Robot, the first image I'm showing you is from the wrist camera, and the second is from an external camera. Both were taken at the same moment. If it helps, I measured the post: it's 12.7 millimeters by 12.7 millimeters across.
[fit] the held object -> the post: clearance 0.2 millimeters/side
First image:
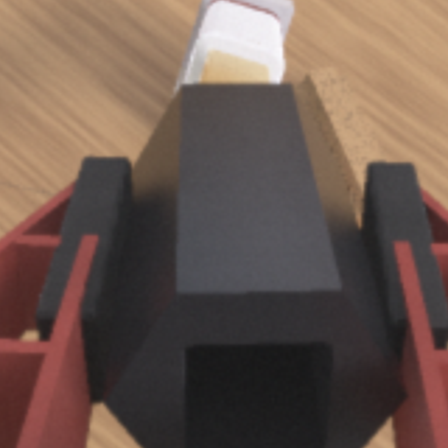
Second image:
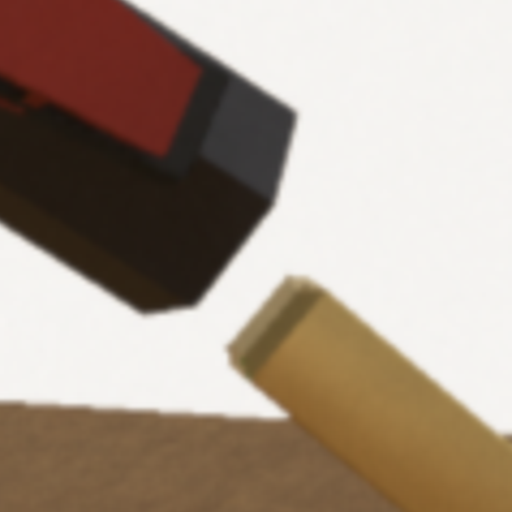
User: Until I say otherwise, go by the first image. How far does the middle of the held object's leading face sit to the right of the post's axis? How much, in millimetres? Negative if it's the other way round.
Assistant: 2.3
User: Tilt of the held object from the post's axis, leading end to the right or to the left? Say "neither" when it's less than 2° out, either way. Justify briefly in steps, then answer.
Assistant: Leading end at (236, 166)
30 mm back along its center line: (247, 294)
If it were straight, that would be at (228, 256)
The difference has a component of 23.5 px to the right
At about 9.74 px/mm, that's 23.5 / 9.74 = 2.4 mm
Its tail end leans asin(2.4 / 30) = 5° that way, so its leading end points to the left
Final answer: left
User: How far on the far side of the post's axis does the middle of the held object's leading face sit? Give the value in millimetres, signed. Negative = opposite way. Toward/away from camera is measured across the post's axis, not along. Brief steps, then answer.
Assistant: The first image: leading end at (236, 166), post at (218, 175)
The second image: leading end at (222, 216), post at (263, 316)
Let g be the gap along the axis, d the offset away from the first image's camera, and s the offset to the right in the first image
s ≈ 2.3 mm
In the first image it looks -1.4 mm out along the axis: 0.31 g + 0.95 d - 0.02 s = -1.4
In the second image it looks 9.7 mm out along the axis: 0.98 g - 0.05 d - 0.21 s = 9.7
Solving: g = 10.1 mm, d = -4.7 mm
Final answer: -4.7
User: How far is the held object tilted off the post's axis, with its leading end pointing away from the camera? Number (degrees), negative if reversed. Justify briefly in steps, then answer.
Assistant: If it were straight, the held object would be seen about 18° from end-on
It's seen about 26° from end-on
Its tail end leans 26 - 18 = 8° further from the camera, so its leading end points nearer to the camera
Final answer: -8
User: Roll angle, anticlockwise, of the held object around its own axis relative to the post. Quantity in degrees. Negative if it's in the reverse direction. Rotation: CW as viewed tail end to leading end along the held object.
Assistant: 17
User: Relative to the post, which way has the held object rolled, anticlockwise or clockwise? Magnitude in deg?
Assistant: anticlockwise, 17°
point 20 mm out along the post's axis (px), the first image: (211, 225)
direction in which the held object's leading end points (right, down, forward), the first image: [-0.03, -0.46, 0.89]
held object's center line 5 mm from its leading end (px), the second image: (183, 191)
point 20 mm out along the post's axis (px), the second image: (117, 194)
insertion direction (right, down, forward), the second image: [0.77, 0.64, 0.05]
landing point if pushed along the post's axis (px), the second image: (297, 279)
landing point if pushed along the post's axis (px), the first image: (238, 144)
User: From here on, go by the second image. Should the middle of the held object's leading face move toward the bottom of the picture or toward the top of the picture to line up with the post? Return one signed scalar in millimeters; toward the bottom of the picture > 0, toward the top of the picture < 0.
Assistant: 5.2
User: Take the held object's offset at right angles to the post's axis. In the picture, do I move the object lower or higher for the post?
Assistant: Move it lower in the picture.
